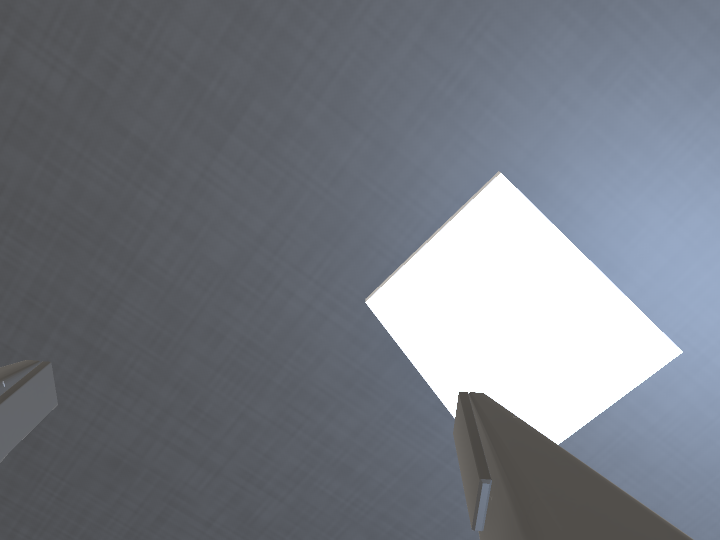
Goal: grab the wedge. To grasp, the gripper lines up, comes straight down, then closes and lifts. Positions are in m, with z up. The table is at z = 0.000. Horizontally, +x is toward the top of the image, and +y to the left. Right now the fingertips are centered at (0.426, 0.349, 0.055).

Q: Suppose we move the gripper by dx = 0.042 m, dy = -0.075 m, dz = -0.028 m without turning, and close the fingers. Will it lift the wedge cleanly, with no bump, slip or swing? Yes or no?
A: No

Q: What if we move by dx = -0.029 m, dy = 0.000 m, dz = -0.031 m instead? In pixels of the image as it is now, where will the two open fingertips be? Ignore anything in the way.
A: (134, 411) and (436, 434)
